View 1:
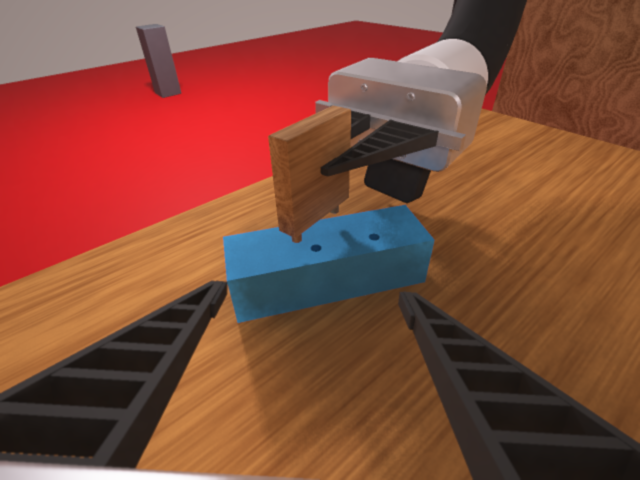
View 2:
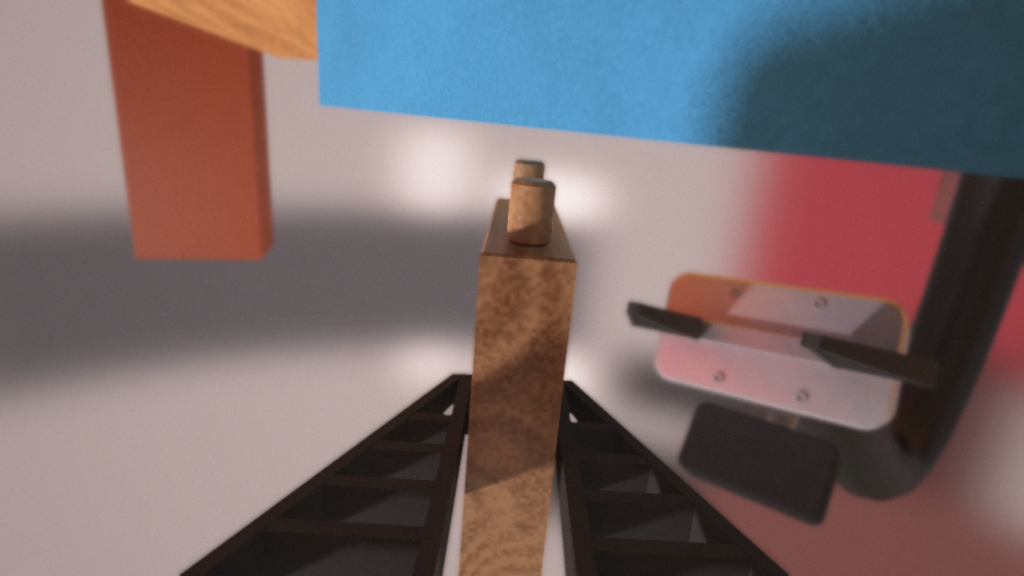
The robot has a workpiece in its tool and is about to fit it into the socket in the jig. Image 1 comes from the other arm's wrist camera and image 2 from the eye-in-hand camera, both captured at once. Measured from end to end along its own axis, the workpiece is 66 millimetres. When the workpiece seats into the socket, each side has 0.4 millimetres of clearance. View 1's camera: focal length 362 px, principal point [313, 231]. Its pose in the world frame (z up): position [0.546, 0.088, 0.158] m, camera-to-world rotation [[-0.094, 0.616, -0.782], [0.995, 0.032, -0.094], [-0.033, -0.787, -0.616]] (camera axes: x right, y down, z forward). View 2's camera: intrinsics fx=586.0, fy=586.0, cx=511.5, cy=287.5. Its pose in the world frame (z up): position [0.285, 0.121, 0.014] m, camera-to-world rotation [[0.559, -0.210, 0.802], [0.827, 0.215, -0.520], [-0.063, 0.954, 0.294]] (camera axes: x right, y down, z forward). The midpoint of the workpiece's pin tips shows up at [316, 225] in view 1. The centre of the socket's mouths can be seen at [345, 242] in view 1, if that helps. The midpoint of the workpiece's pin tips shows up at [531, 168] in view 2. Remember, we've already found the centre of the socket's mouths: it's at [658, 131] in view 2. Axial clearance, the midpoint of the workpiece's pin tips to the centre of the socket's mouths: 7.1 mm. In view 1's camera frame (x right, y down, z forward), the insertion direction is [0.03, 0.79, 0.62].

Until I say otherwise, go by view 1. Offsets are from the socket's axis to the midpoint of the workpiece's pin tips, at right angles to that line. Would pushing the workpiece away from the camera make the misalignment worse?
Yes
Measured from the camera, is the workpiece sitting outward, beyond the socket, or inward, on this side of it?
Outward
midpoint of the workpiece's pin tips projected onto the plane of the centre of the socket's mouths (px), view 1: [316, 234]
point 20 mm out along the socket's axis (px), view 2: [641, 257]
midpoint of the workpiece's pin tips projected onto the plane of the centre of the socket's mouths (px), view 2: [534, 123]
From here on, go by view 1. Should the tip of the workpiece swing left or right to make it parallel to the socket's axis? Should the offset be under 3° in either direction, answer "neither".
neither
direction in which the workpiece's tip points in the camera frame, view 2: [0.08, -0.96, -0.28]
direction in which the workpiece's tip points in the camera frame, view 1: [0.04, 0.80, 0.60]
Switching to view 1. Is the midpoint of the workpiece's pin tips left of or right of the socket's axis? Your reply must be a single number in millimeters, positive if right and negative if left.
-17.7
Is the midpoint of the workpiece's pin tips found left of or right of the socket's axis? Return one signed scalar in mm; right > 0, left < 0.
-17.7
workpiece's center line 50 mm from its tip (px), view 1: [313, 149]
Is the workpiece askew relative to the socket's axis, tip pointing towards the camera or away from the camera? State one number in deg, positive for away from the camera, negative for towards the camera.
-1
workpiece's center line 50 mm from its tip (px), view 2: [507, 437]
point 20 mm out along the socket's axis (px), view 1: [346, 215]
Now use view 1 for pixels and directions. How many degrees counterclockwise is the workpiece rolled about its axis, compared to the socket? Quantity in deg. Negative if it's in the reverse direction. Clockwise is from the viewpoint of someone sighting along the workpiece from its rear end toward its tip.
37
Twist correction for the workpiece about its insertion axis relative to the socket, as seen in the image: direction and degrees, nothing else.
clockwise 37°
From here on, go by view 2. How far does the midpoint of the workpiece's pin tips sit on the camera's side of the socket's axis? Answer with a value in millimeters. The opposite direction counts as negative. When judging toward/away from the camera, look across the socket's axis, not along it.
-1.8
